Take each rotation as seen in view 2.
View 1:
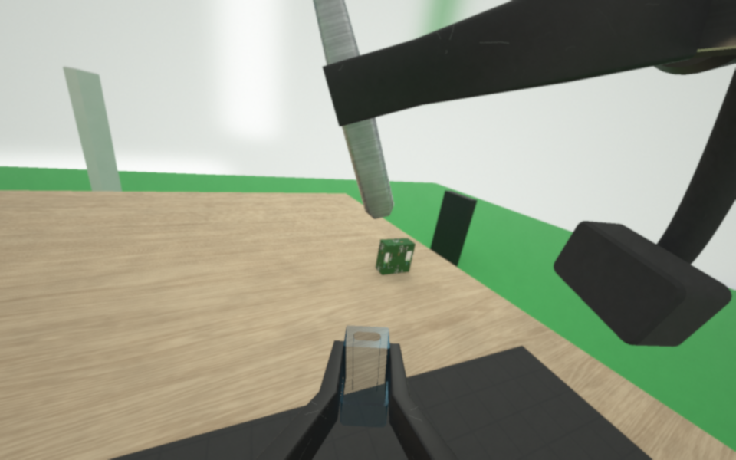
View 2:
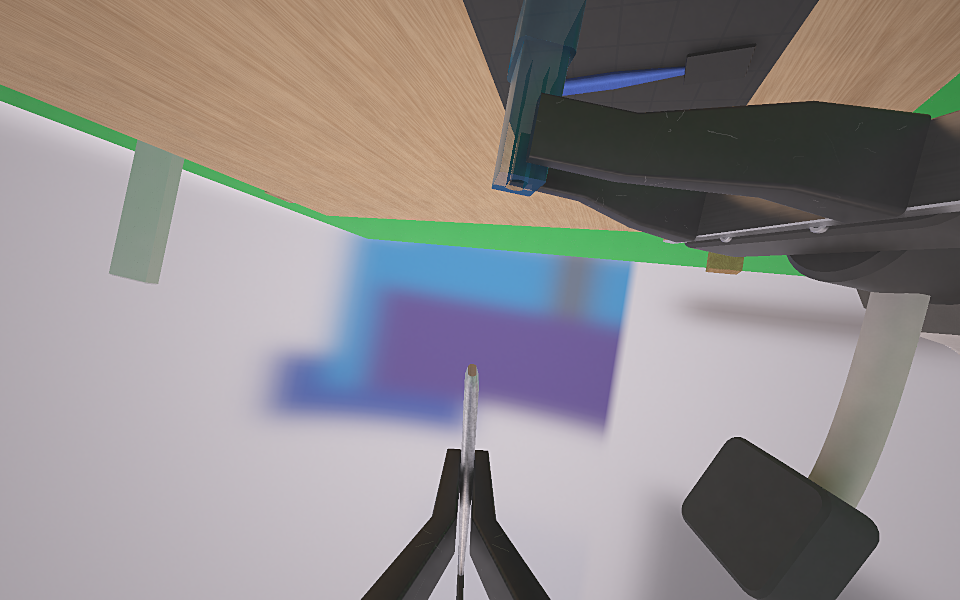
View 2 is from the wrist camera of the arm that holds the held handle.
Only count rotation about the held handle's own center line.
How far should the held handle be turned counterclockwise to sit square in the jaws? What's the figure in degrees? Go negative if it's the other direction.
-2
